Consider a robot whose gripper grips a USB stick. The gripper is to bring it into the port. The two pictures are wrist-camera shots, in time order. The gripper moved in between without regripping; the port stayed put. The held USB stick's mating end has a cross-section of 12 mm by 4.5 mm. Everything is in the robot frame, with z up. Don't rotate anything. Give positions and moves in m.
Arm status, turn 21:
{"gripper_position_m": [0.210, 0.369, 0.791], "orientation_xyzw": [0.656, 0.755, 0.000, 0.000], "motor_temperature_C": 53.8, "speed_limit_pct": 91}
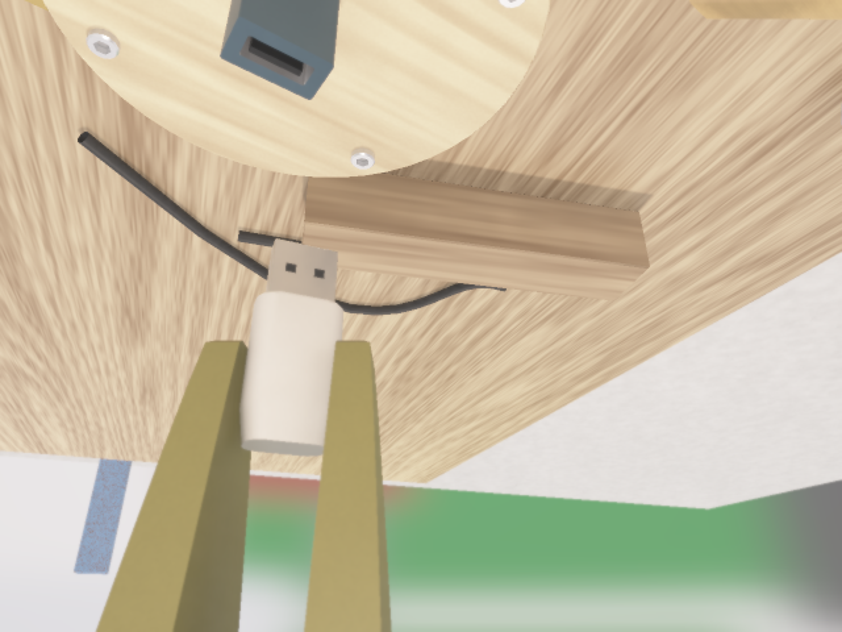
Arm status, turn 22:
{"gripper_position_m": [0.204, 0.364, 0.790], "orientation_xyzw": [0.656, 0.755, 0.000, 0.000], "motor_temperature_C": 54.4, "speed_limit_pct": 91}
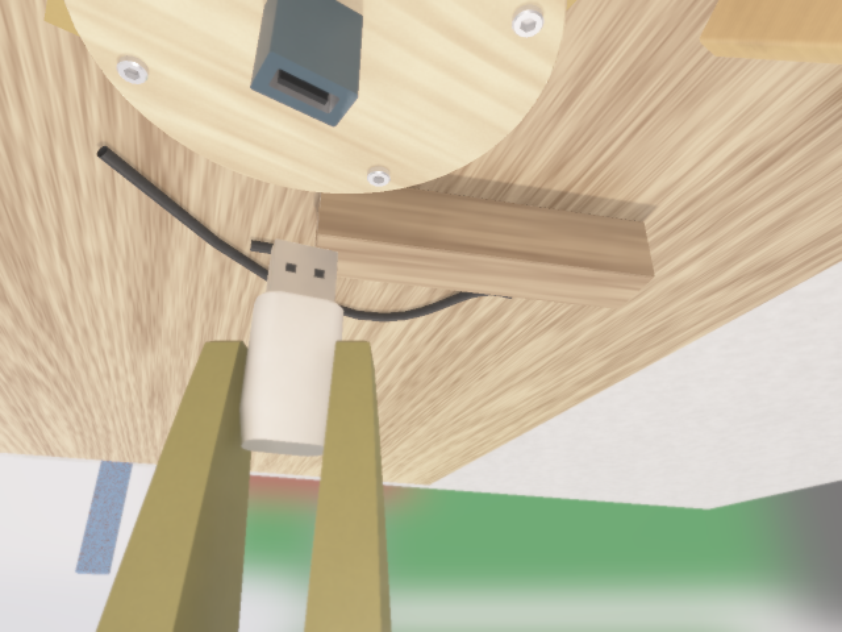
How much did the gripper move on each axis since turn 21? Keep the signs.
[-0.006, -0.005, -0.001]

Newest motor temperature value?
54.4 C
